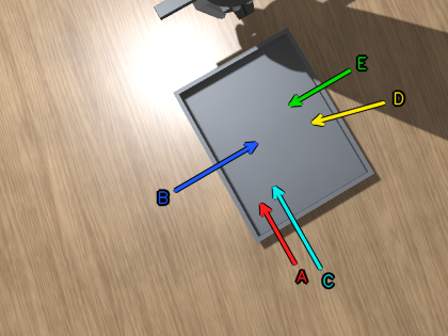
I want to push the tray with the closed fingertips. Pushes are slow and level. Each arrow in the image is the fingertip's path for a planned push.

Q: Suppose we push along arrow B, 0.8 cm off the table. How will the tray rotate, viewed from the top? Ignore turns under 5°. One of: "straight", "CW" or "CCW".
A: straight

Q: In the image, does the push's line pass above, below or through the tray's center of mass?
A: Through it

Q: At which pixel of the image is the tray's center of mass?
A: [273, 133]

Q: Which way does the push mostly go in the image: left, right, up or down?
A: right

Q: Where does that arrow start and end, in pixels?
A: From [175, 190] to [255, 144]
